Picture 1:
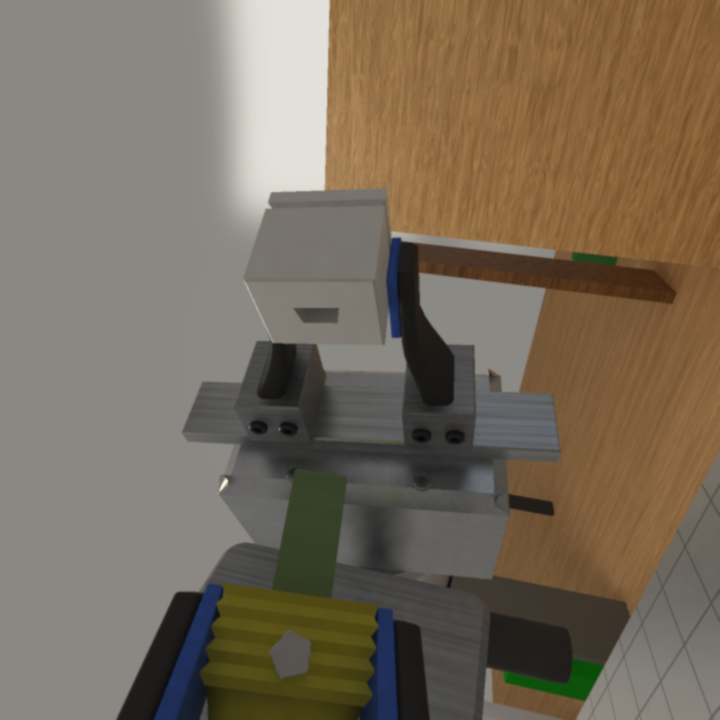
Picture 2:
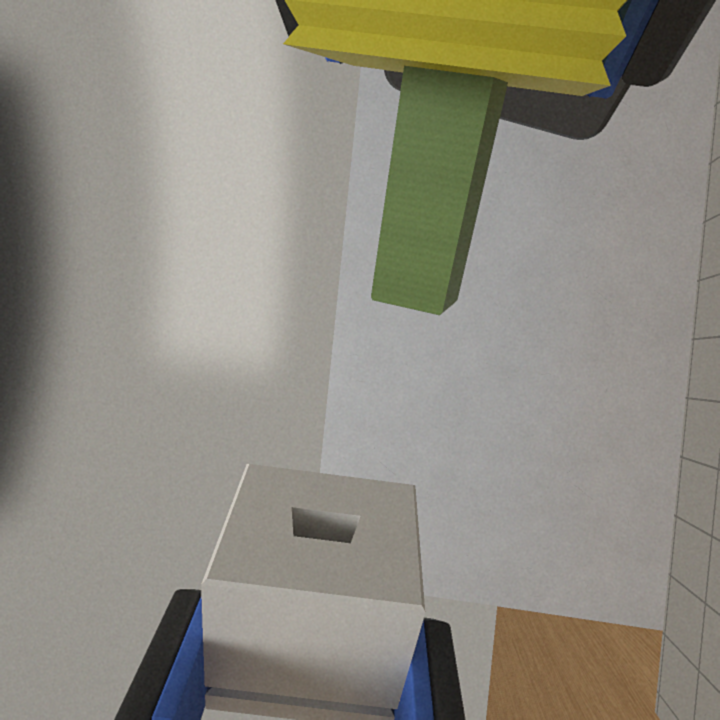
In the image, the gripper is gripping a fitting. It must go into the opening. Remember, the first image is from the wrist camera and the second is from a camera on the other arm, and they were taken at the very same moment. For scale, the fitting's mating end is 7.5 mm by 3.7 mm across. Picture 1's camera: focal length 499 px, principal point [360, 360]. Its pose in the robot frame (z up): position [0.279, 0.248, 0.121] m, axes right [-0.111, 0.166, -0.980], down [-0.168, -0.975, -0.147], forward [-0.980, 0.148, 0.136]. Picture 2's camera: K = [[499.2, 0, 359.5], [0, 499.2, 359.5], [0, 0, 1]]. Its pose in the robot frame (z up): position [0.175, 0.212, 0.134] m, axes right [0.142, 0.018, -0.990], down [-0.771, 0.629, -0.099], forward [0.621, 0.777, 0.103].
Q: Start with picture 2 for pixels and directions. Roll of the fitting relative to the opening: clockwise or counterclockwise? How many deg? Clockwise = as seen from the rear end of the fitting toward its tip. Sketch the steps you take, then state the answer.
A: Across its tip, its midline runs from [367, 291] to [453, 310]
Matched to the opening, that would run from [366, 294] to [453, 306]
So it's rolled about 14° clockwise
So: 14° clockwise

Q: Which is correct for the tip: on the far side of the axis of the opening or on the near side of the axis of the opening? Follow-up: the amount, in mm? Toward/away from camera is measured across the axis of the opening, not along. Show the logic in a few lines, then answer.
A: Picture 2: tip at [409, 300], opening at [324, 525]
Picture 1: tip at [320, 476], opening at [318, 315]
Let g be the gap along the axis, d the offset away from picture 2's camera, and s the offset to the right in picture 2
s ≈ 4.8 mm
In picture 2 it looks 18.4 mm out along the axis: 0.69 g + 0.72 d - 0.04 s = 18.4
In picture 1 it looks 22.7 mm out along the axis: 0.8 g - 0.58 d - 0.16 s = 22.7
Solving: g = 28.4 mm, d = -1.4 mm
So: 1.4 mm to the near side
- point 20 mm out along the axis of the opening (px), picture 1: [297, 418]
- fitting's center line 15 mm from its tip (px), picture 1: [302, 588]
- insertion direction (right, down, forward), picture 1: [0.11, -0.83, 0.54]
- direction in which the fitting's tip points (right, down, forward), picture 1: [0.11, -0.83, 0.54]
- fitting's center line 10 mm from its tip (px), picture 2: [432, 175]
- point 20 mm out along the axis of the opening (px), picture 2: [343, 371]
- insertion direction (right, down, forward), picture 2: [-0.13, 0.88, 0.47]
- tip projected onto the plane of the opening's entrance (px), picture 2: [365, 541]
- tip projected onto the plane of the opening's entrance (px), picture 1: [346, 321]

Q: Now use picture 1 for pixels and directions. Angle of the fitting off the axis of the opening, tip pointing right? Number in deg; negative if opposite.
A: 0
